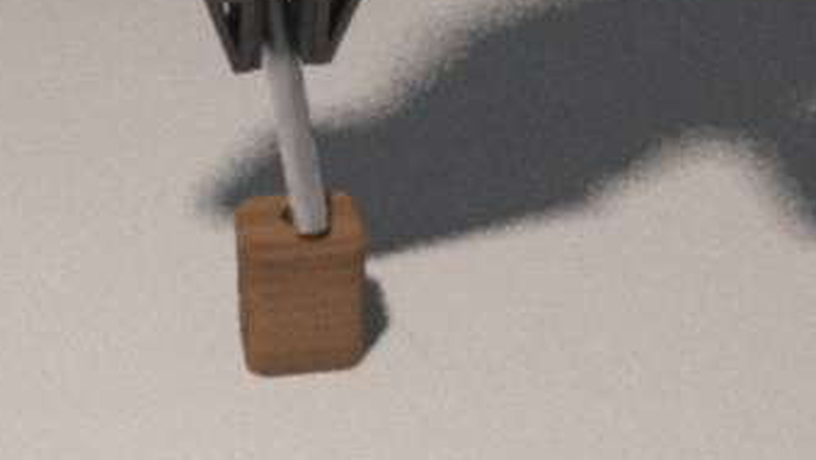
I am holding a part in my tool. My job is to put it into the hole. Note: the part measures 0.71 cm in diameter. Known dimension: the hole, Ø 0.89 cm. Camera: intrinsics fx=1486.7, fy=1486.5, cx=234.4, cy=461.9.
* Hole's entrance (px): (301, 215)
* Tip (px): (312, 231)
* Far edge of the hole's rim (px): (301, 203)
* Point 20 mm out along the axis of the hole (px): (301, 130)
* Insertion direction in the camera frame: [0.03, 0.74, 0.67]
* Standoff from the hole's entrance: 1.3 mm
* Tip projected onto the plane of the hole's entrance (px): (312, 236)
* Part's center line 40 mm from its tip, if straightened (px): (313, 51)
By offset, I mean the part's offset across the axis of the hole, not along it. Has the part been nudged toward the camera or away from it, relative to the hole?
Toward it
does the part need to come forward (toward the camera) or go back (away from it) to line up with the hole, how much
back, 8.1 mm
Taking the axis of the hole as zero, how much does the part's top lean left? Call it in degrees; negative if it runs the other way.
10
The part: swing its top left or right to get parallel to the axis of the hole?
Right
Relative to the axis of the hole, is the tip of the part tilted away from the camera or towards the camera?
Towards
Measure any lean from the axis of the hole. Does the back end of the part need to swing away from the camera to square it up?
No
